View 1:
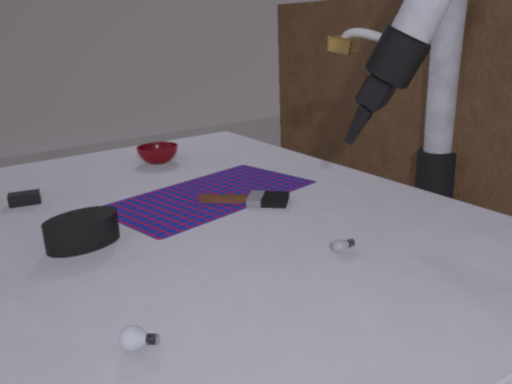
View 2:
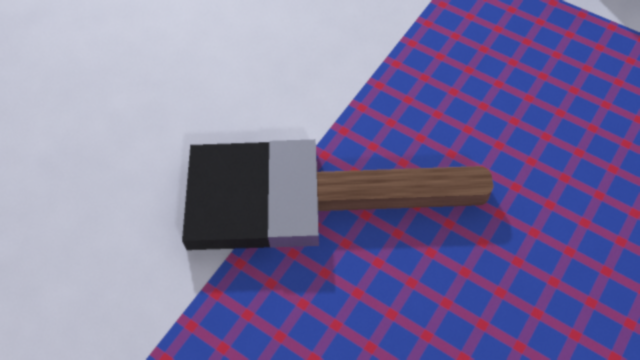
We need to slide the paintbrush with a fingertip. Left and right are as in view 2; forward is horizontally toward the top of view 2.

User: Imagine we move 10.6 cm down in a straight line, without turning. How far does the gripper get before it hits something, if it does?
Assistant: All the way
